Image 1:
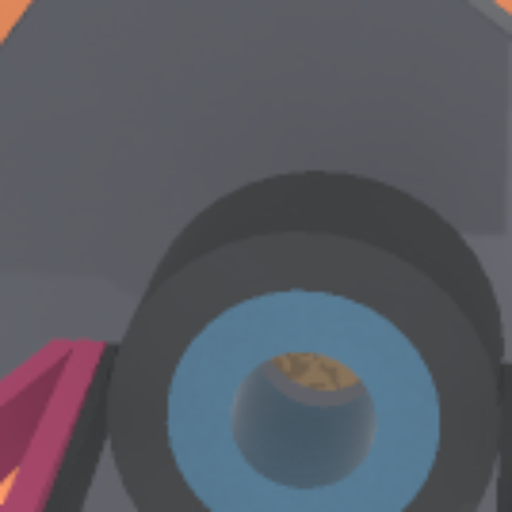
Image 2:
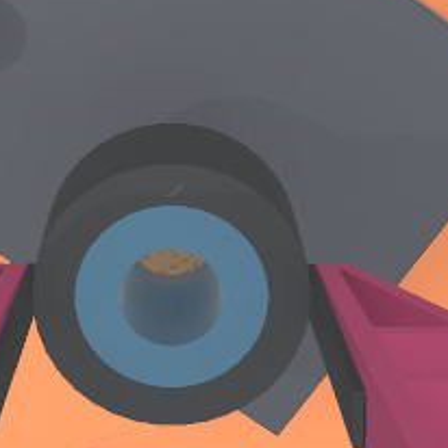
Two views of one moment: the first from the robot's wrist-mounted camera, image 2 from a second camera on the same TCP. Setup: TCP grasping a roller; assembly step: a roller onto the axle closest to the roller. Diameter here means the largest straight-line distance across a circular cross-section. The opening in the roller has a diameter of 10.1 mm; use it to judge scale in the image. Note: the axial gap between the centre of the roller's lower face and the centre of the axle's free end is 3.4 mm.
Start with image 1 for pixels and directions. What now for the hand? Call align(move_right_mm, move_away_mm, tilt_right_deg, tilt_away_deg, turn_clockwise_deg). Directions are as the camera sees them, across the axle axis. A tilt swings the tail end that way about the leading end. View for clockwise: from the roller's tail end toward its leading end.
align(0.0, -0.1, 0, 0, 0)
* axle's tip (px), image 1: [326, 329]
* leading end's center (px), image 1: [322, 344]
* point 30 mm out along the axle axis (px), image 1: [292, 465]
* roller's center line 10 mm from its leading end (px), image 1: [311, 386]
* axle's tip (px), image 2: [171, 233]
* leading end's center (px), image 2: [171, 242]
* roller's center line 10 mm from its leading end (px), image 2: [171, 272]
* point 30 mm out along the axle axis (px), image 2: [171, 333]
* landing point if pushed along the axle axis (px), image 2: [171, 232]
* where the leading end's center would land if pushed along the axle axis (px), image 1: [326, 330]
